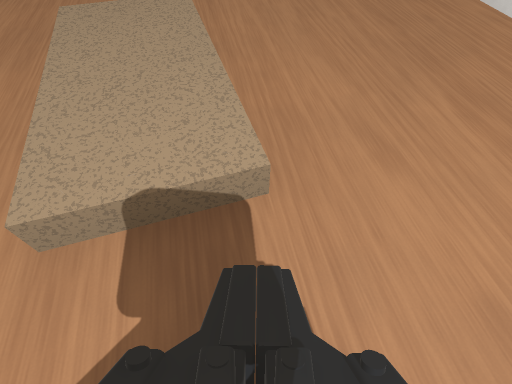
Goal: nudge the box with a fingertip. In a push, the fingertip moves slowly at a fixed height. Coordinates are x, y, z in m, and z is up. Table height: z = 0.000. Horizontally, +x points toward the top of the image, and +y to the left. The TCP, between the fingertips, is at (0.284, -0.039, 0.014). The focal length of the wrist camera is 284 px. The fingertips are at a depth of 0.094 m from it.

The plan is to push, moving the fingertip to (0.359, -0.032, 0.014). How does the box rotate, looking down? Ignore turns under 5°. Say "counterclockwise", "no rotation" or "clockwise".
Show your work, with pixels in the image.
The push goes from (256, 293) to (241, 138).
In the image, it goes mostly up.
The center of mass is at (139, 77). Projected to the push's height, it's at (137, 71).
The push's line passes right of the center of mass.
Pushing up, right of the center of mass, turns it counterclockwise.
Answer: counterclockwise
